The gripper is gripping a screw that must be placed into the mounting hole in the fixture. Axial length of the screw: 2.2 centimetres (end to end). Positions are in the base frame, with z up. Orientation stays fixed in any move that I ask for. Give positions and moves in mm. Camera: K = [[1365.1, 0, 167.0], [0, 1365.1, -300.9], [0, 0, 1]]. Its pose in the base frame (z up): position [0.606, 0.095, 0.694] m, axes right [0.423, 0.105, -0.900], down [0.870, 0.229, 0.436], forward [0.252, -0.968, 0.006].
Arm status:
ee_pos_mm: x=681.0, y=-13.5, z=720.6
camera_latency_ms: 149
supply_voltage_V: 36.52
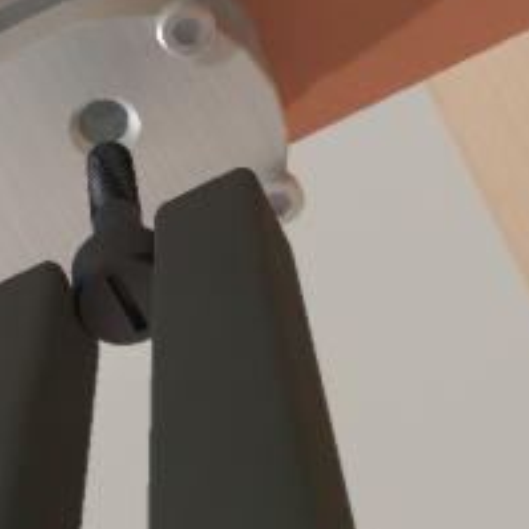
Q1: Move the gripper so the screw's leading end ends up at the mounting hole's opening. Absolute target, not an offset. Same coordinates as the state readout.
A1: x=681.1, y=-20.4, z=720.8
